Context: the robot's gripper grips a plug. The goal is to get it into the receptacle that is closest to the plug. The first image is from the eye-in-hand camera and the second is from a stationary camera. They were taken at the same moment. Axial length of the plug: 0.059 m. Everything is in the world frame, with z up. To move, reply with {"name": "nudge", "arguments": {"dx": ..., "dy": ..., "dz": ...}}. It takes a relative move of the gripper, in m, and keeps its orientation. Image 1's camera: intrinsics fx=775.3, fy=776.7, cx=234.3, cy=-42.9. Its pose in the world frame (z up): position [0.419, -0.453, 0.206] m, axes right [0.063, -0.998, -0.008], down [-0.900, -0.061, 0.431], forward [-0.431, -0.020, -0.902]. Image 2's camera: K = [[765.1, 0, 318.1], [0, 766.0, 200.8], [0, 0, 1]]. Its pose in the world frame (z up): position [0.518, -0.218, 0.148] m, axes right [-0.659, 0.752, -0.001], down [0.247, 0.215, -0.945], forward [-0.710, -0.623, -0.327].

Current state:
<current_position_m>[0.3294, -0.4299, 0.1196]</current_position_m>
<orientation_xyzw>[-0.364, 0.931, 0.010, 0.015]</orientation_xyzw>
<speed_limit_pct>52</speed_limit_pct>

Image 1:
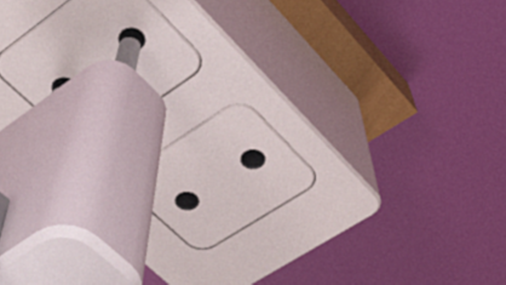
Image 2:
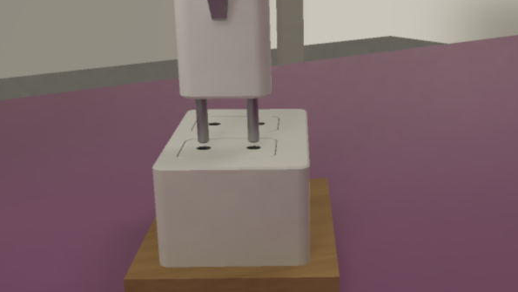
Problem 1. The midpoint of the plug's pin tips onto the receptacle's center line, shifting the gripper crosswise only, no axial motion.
{"name": "nudge", "arguments": {"dx": 0.0000, "dy": -0.0001, "dz": 0.0000}}
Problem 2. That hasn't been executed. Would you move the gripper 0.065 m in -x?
{"name": "nudge", "arguments": {"dx": -0.0650, "dy": 0.0000, "dz": 0.0000}}
